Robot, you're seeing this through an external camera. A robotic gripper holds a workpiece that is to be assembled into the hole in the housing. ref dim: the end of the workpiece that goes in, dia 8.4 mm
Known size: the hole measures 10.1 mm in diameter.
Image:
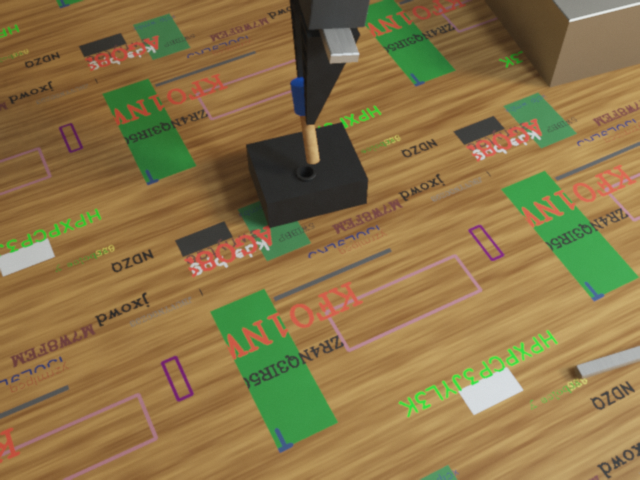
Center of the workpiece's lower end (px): (313, 160)
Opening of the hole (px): (306, 171)
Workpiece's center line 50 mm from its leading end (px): (303, 92)
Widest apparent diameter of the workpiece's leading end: 13 px
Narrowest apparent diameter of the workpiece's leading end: 6 px
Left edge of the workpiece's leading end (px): (306, 161)
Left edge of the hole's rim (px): (298, 172)
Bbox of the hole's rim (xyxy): [298, 166, 313, 177]
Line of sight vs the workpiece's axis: 59°
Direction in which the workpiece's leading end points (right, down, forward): [0.12, 0.80, 0.59]
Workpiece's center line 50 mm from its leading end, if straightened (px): (312, 106)
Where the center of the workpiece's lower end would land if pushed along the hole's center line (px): (313, 172)

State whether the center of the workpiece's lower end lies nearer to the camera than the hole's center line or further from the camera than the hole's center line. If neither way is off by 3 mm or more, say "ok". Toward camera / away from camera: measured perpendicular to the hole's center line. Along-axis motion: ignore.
ok

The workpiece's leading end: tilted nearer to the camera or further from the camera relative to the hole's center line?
Nearer

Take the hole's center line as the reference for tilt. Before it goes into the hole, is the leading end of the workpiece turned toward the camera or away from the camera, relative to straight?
toward

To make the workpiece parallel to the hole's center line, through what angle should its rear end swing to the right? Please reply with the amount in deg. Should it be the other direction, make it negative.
6

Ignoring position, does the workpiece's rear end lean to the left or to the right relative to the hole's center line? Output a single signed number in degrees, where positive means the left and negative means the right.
6
